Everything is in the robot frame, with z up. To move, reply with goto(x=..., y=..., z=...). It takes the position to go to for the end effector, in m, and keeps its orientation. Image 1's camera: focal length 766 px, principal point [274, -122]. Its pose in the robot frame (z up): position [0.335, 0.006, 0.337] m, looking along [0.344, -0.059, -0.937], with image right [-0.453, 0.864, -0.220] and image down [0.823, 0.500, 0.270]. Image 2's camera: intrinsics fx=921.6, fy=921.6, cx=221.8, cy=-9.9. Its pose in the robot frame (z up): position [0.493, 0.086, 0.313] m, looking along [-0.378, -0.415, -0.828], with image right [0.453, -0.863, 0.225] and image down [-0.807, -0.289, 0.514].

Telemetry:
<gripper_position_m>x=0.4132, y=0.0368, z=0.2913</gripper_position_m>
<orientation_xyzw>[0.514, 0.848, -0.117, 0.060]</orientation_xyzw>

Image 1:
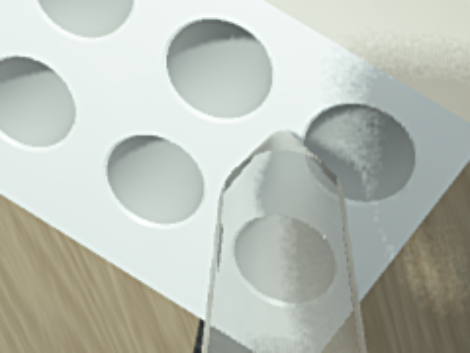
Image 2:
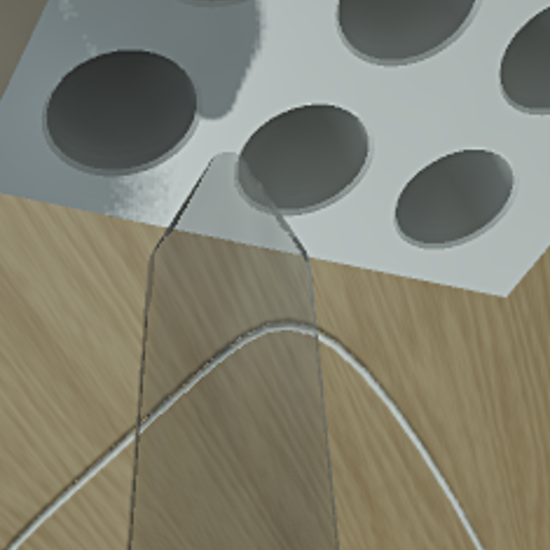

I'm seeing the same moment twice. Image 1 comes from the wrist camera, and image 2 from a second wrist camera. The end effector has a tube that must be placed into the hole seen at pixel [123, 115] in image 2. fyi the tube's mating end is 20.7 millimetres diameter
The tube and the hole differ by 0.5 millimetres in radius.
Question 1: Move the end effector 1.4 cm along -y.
goto(x=0.4132, y=0.0228, z=0.2913)
